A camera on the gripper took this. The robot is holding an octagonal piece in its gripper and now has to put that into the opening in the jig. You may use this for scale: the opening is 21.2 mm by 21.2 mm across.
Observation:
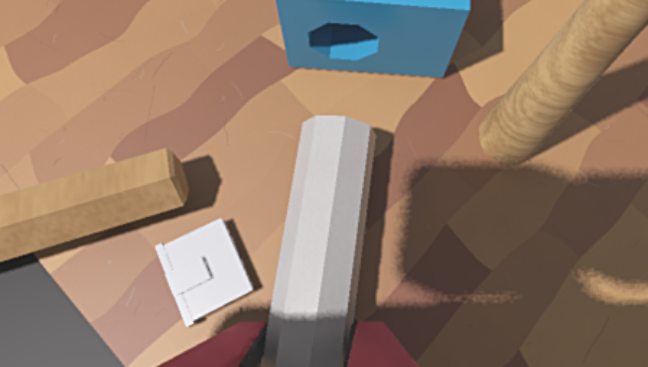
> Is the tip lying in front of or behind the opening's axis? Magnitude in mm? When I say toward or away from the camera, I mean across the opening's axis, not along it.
8.8 mm behind
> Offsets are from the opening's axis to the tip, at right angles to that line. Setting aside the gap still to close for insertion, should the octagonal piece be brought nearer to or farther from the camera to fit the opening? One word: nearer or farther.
nearer
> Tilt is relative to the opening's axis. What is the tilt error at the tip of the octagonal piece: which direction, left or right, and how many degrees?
Right, 4°
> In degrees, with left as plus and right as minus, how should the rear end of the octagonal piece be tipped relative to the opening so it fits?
-4°
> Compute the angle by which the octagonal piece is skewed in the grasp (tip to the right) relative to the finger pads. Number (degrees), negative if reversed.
6
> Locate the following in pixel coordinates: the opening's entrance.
[343, 42]
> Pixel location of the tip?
[339, 129]
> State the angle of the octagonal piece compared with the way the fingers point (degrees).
70
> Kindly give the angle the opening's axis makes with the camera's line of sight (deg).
60
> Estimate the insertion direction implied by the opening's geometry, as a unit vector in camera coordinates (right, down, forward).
[0.03, -0.94, 0.34]
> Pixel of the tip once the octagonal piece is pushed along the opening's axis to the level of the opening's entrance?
[344, 56]
